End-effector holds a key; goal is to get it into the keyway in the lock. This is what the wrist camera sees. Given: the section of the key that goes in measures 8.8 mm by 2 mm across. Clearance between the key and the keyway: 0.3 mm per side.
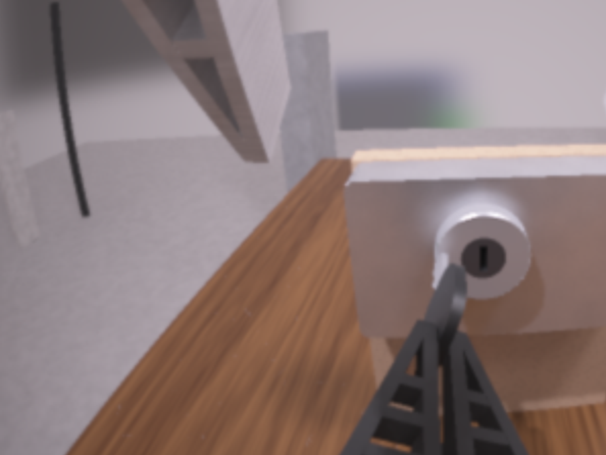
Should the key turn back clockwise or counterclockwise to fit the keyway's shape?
counterclockwise
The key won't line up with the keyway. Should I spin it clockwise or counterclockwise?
Spin it 23° counterclockwise.
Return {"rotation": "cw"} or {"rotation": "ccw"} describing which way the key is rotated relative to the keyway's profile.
{"rotation": "cw"}
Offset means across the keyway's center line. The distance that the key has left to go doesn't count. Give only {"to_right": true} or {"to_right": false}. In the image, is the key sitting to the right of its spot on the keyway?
{"to_right": false}
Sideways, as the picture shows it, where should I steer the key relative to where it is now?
Further right
